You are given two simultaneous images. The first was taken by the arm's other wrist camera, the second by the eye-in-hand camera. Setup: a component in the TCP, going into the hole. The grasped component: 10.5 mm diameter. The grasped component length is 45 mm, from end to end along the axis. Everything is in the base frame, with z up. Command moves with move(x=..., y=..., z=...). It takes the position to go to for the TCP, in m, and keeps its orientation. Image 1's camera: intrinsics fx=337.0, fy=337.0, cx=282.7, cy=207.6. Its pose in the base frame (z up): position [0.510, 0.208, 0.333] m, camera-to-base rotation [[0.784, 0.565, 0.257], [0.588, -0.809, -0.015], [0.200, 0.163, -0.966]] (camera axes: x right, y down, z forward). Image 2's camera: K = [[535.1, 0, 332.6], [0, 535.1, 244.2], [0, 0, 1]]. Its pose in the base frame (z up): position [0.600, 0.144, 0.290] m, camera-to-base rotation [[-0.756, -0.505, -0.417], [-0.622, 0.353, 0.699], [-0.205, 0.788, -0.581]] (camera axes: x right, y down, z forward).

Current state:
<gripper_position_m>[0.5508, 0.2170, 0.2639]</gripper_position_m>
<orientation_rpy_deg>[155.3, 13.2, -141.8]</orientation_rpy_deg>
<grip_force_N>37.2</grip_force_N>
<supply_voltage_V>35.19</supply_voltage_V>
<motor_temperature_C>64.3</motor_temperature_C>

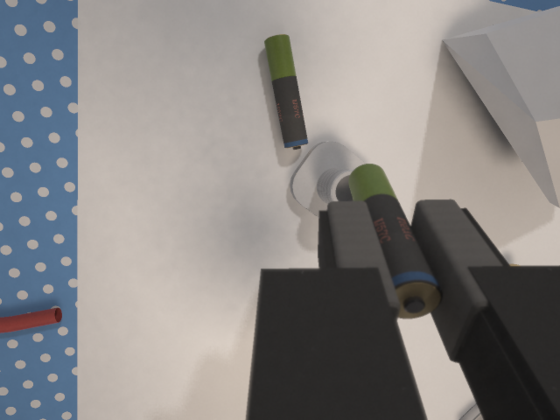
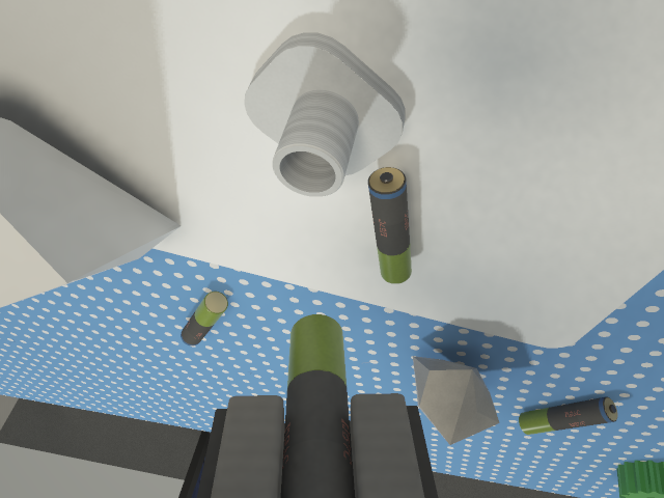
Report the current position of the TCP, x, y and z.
[0.5508, 0.2170, 0.2639]
